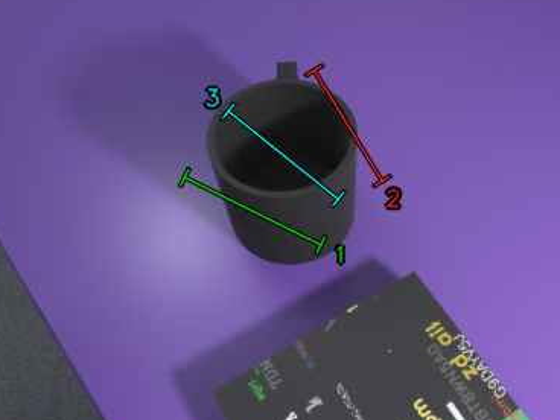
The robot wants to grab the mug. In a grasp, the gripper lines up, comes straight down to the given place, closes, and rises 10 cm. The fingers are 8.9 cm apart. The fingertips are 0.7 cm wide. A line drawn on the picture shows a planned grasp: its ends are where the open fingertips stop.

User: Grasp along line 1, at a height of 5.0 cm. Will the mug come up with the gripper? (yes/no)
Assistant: no
